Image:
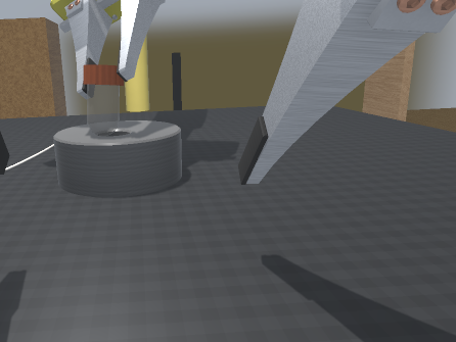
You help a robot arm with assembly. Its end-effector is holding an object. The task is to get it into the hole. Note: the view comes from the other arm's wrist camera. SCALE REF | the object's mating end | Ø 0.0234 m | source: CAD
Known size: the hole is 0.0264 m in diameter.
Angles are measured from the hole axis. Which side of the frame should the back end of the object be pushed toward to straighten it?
Left
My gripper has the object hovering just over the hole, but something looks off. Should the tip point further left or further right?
Further right.
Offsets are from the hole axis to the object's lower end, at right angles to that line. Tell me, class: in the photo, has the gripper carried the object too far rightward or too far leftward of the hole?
It has carried it too far leftward.
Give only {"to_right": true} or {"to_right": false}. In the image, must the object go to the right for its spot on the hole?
{"to_right": true}
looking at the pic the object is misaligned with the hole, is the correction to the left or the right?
to the right
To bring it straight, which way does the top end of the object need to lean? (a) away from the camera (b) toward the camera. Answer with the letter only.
b
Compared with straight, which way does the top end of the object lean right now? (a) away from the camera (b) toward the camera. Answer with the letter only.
a
